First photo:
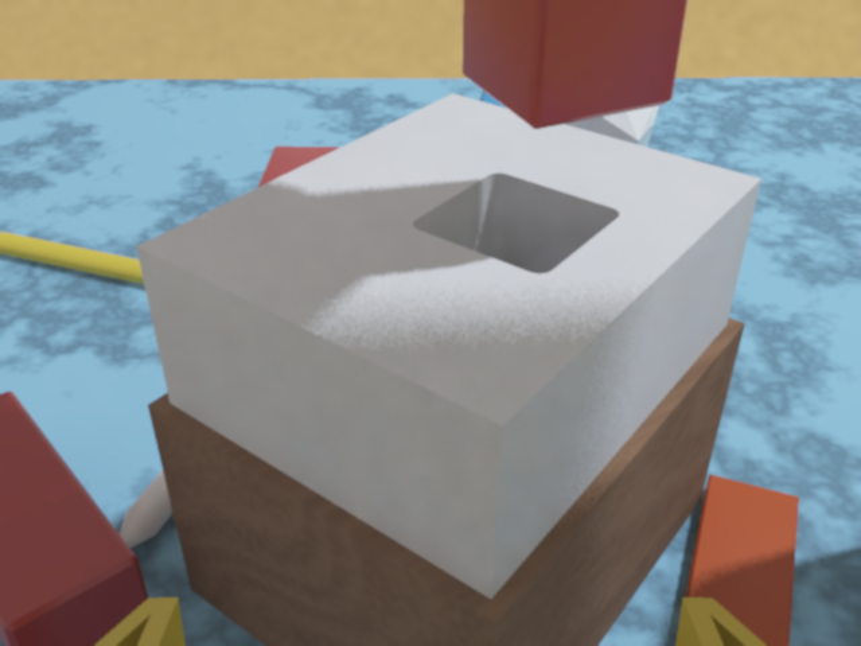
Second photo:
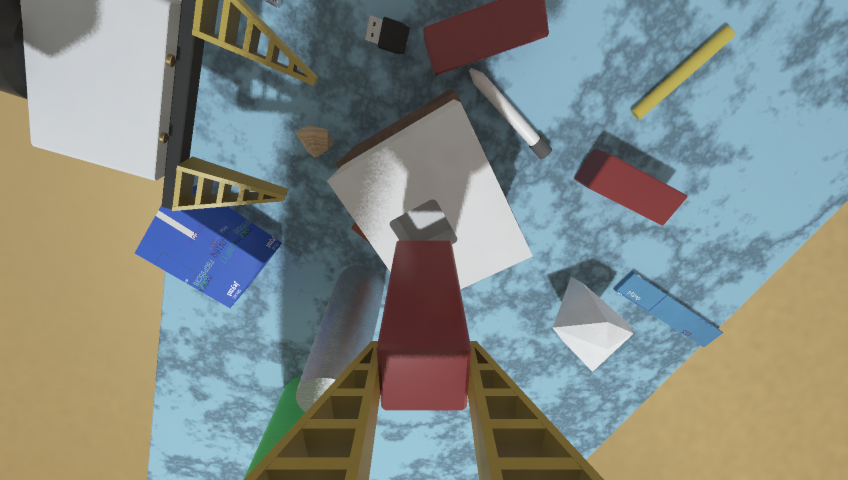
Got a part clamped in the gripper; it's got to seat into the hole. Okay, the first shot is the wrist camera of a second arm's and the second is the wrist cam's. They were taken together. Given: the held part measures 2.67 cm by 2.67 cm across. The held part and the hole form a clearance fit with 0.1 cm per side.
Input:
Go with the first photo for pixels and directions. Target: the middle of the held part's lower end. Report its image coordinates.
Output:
(563, 90)
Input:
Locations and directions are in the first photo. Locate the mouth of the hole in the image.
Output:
(517, 218)
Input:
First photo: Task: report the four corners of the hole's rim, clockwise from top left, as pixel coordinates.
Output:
(406, 225), (496, 170), (625, 211), (543, 277)
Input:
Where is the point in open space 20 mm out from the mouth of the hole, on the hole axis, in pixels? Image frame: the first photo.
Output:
(524, 114)
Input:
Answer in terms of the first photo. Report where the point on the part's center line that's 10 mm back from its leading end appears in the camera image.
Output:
(567, 32)
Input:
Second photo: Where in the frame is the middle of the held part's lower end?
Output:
(424, 264)
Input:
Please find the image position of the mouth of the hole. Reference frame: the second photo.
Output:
(423, 231)
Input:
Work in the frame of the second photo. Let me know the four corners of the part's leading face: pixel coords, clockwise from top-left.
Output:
(398, 241), (449, 241), (448, 285), (399, 285)
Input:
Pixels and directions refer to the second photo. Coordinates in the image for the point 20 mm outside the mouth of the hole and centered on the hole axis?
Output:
(424, 248)
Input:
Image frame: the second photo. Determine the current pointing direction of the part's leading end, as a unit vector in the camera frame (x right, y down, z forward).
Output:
[0.00, -0.42, 0.91]
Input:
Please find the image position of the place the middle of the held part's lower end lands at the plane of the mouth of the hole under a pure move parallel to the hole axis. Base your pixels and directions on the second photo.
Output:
(423, 243)
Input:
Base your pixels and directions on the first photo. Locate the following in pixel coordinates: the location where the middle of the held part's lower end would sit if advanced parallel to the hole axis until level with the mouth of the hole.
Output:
(552, 211)
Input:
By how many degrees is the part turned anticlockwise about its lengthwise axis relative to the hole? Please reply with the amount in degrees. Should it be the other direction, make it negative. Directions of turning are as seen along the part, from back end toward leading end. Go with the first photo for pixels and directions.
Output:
-29
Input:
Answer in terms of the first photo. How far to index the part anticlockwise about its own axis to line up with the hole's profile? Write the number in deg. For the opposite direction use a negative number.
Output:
29
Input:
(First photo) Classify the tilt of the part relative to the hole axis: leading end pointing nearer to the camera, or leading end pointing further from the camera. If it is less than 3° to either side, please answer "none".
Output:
none
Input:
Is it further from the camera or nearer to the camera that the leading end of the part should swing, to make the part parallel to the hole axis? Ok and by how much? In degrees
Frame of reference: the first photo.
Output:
nearer, 1°
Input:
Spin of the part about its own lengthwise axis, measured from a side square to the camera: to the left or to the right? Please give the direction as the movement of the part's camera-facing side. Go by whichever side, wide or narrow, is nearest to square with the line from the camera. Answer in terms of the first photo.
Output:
right
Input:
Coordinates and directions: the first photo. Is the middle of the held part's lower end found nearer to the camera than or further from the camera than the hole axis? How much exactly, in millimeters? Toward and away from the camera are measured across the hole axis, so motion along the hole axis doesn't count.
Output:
further, 3.6 mm
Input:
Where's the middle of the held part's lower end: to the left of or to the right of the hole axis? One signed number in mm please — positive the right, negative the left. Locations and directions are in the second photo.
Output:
-0.2
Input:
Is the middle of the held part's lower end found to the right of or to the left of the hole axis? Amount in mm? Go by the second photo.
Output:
left, 0.2 mm
